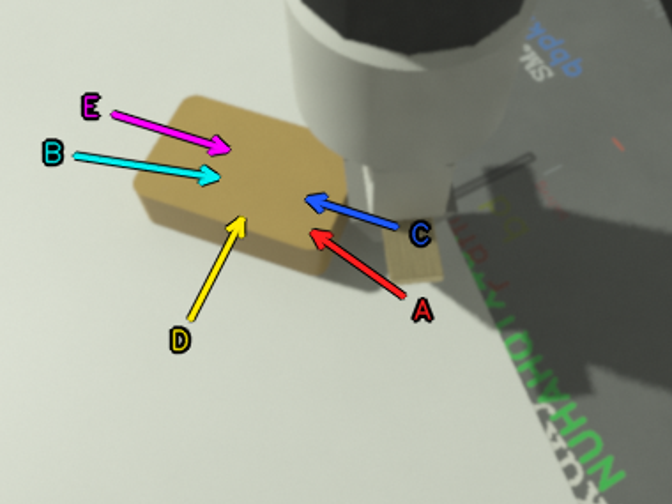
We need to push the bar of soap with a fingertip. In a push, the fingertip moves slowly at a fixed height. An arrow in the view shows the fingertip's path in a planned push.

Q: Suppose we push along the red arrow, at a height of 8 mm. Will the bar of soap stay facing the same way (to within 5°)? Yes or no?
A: Yes

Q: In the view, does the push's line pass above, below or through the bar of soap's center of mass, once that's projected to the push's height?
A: Through it

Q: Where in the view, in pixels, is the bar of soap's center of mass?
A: (253, 183)

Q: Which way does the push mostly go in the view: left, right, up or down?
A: left

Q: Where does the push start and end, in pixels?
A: From (402, 295) to (314, 232)
